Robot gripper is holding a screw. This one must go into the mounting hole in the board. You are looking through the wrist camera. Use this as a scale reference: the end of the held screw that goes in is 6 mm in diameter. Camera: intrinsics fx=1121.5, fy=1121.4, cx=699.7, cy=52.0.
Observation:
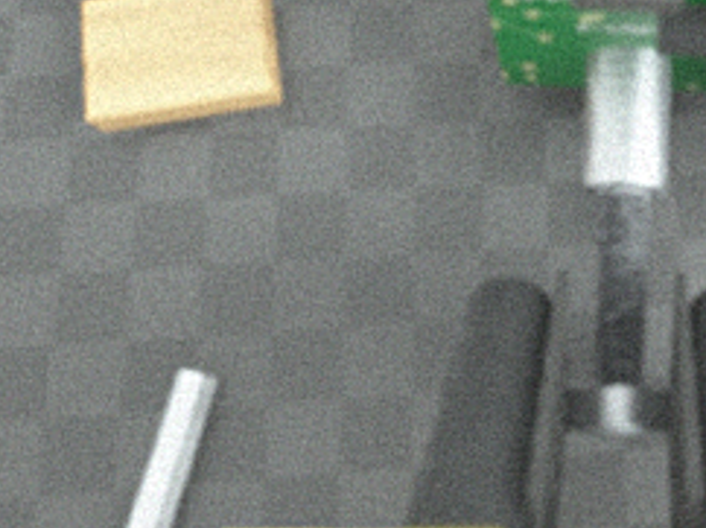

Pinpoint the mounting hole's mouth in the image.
[623, 193]

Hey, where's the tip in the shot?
[625, 193]

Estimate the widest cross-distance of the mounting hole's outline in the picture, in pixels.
61 px

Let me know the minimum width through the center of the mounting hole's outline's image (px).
12 px

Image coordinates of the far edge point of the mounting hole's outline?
[623, 199]

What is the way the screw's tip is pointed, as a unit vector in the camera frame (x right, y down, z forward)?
[0.01, -0.93, 0.36]

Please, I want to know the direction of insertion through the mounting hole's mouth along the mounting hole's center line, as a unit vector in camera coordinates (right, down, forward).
[0.01, -0.95, 0.31]

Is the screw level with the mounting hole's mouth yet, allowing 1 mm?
yes

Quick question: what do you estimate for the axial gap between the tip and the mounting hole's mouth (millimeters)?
0.3 mm

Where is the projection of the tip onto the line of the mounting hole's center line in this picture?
[623, 196]

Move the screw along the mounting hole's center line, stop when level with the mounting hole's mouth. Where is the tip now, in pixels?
[625, 191]

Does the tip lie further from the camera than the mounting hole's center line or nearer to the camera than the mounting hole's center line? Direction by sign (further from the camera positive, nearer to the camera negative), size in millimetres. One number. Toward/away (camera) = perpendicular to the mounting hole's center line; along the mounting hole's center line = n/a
-1.6

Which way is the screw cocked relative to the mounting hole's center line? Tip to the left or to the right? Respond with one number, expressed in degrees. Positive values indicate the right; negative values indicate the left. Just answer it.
0

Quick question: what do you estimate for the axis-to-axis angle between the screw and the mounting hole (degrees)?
3°
